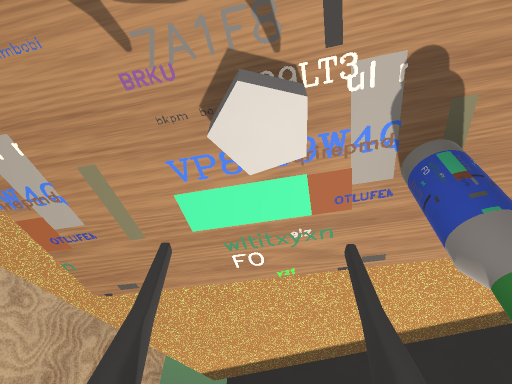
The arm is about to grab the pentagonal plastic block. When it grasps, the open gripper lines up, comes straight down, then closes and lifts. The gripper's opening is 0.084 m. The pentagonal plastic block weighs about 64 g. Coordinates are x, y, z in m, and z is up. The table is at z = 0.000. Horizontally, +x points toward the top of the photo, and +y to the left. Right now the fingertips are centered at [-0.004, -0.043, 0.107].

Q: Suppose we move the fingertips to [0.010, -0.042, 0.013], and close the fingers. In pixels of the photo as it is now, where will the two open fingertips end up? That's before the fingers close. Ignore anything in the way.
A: [197, 127] and [317, 127]

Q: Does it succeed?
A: Yes

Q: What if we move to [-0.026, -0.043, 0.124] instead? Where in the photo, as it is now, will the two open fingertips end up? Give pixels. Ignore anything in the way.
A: [171, 302] and [344, 304]

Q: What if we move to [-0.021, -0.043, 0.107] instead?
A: [177, 268] and [338, 269]

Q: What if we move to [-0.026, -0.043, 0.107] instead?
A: [178, 273] and [337, 274]

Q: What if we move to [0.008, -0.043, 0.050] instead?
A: [189, 159] and [328, 160]

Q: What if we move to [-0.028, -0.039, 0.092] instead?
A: [177, 252] and [322, 253]

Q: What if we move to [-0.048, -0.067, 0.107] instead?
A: [225, 295] and [370, 296]

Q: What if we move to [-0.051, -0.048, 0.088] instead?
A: [198, 269] and [330, 270]

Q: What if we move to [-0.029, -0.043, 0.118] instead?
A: [175, 294] and [340, 296]
